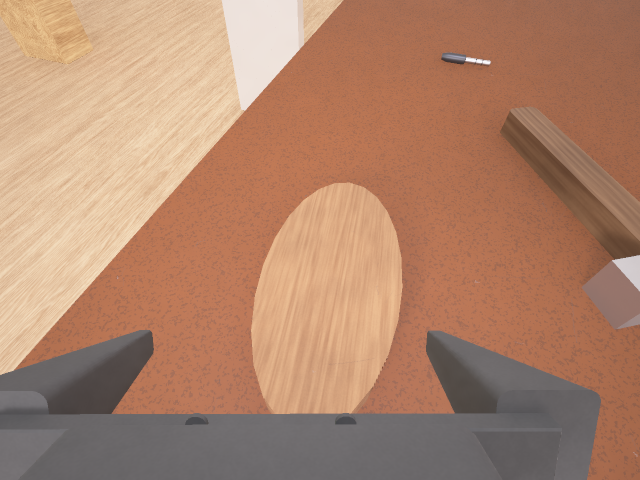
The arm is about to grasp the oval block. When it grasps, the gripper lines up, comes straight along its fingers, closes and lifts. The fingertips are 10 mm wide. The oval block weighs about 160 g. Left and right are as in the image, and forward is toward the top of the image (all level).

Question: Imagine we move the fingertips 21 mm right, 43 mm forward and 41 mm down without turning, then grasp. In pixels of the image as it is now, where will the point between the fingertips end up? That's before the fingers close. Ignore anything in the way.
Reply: (335, 298)

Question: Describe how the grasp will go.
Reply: It's held firmly, and lifts cleanly.

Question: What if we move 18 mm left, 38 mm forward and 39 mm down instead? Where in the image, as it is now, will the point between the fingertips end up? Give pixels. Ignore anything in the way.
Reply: (266, 304)
